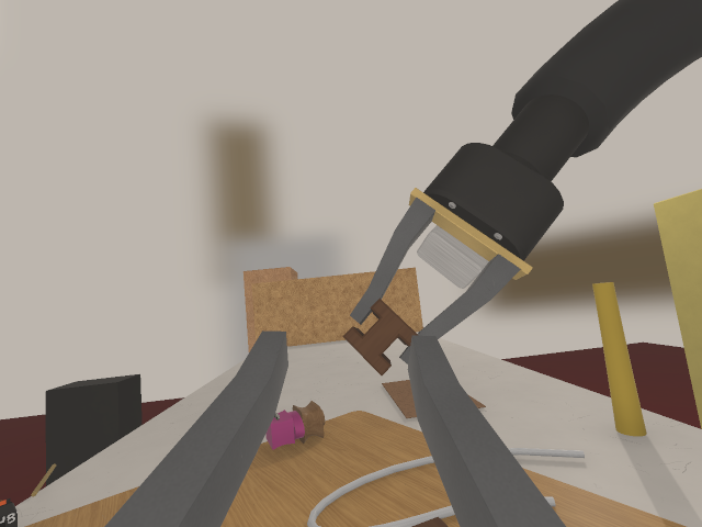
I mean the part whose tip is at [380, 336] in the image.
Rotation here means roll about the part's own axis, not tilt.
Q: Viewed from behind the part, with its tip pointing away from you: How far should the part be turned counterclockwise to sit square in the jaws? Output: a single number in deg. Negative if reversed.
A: -5
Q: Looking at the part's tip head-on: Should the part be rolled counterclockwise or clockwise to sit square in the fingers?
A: counterclockwise
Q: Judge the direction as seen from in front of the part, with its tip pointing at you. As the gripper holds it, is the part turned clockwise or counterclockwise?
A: clockwise
